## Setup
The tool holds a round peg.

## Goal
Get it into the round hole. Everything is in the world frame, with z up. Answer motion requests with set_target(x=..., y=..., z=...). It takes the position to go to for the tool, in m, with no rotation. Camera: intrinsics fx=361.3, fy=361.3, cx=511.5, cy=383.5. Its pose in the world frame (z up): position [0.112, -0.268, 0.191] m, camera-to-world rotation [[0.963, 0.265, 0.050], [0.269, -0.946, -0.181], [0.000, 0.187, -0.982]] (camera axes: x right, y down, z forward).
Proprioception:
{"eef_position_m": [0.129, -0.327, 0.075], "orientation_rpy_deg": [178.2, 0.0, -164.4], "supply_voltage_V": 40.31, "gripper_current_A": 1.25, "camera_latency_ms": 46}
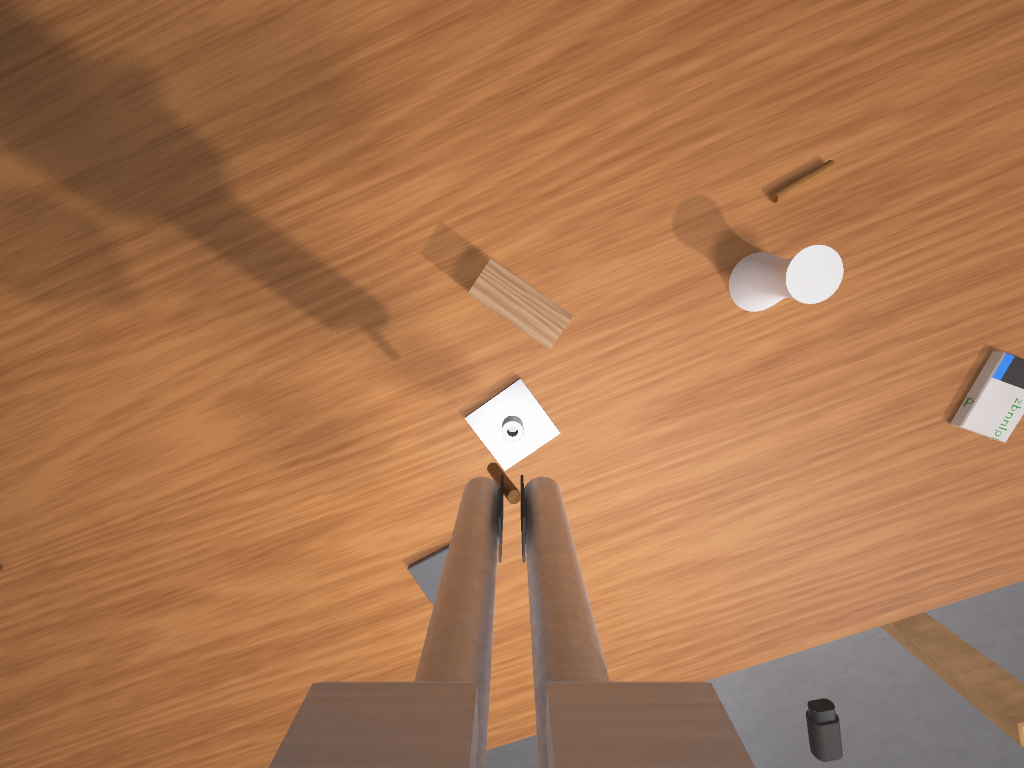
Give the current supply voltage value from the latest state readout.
40.31 V
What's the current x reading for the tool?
0.129 m
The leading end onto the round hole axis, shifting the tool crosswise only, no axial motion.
set_target(x=0.136, y=-0.322, z=0.075)
